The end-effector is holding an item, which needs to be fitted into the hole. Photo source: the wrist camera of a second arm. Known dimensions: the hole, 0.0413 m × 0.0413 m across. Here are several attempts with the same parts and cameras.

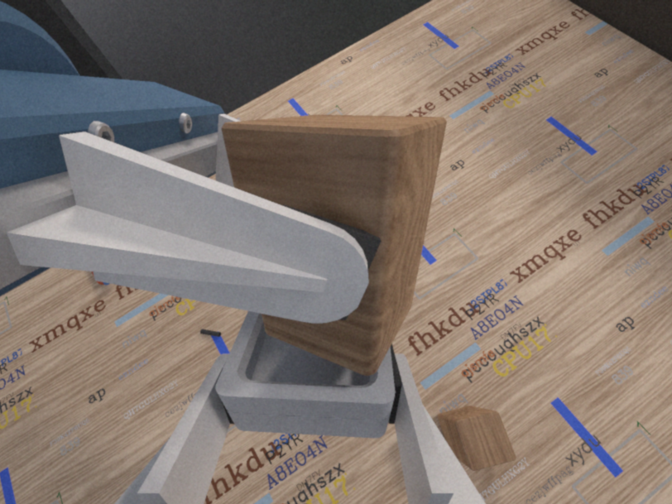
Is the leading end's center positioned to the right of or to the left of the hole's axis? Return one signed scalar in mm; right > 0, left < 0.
10.7
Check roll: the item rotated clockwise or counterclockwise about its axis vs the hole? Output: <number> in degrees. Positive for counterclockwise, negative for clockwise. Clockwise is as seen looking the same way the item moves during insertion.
-25.3
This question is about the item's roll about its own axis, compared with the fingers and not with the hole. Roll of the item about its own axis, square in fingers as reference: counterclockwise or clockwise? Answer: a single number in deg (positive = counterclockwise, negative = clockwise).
-26.7
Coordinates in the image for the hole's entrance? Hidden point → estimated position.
(313, 330)

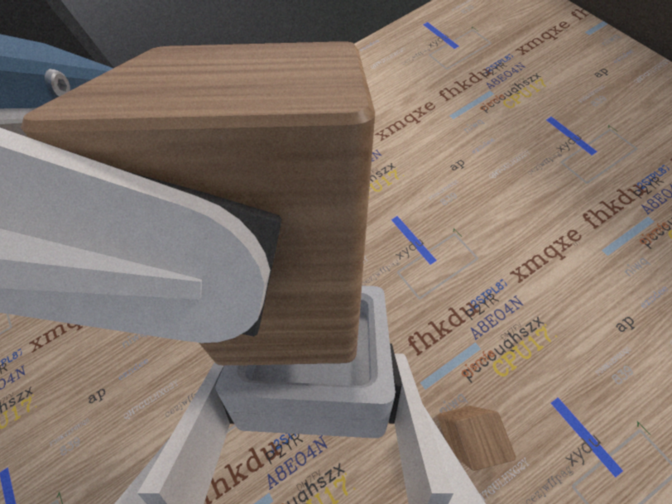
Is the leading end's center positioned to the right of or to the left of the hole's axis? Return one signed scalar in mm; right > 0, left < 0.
-6.7
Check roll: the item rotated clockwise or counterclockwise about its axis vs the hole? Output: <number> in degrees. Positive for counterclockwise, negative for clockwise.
3.8
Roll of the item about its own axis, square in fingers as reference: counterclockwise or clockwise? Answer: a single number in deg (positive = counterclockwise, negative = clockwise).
-0.1
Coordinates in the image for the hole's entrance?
(313, 330)

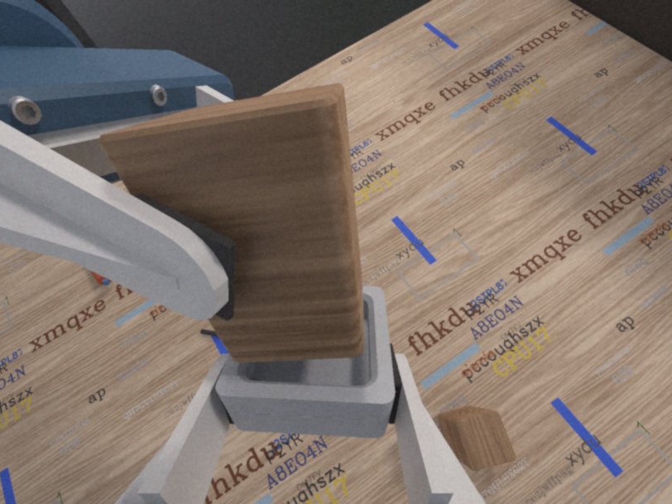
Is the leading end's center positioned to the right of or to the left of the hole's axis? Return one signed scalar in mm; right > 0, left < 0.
-2.4
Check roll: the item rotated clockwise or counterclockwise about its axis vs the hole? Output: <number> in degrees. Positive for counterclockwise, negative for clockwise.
0.4
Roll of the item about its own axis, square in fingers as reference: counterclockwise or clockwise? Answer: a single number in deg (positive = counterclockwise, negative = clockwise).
18.9
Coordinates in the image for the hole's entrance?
(313, 330)

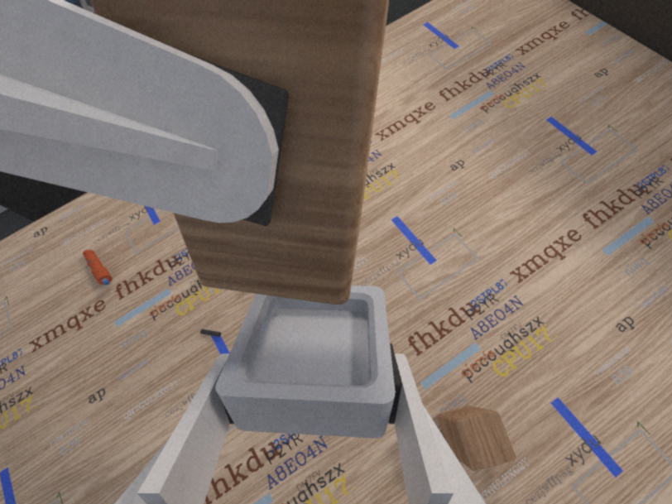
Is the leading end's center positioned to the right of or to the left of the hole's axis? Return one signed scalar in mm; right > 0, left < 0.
-4.7
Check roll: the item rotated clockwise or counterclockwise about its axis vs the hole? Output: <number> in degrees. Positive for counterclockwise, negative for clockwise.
-4.2
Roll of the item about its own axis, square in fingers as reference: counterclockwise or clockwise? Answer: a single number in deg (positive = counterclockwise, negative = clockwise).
-2.5
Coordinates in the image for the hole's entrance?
(313, 330)

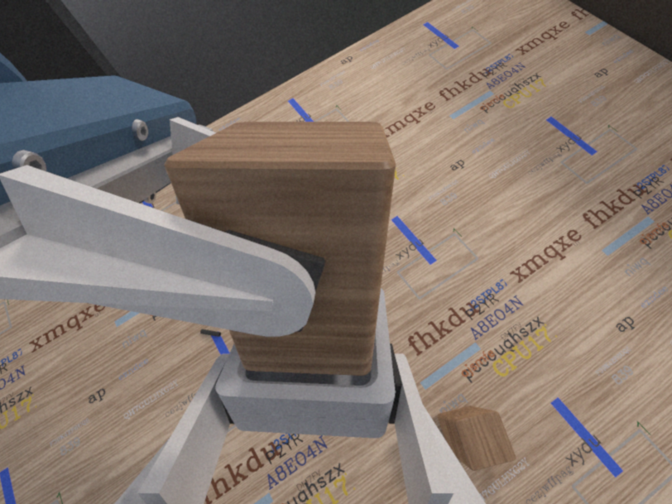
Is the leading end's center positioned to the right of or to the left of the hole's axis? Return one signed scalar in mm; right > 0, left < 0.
0.0
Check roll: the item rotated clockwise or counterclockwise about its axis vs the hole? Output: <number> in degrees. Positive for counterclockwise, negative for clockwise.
0.0
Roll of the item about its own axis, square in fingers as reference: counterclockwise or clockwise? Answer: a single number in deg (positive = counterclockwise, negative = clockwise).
0.0
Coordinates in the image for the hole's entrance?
(313, 330)
